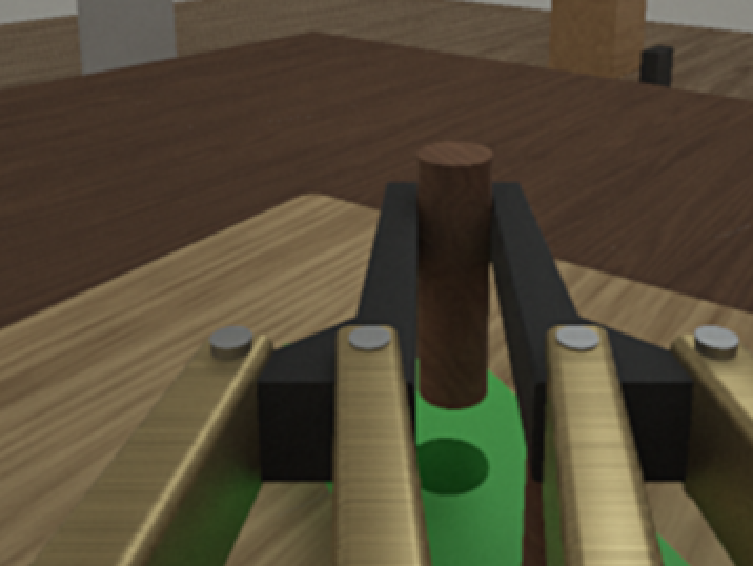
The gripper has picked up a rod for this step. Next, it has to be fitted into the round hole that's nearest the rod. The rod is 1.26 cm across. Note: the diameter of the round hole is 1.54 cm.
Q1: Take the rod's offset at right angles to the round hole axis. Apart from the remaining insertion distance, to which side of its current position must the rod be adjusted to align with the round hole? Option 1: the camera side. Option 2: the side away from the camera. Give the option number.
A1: 1

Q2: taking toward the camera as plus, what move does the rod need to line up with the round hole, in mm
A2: +0.9 mm

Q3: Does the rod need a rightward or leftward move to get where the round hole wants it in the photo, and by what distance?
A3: Leftward, 0.8 mm

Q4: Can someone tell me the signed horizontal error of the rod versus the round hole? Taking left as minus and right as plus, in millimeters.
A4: +0.8 mm

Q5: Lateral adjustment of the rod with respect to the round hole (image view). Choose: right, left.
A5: Left
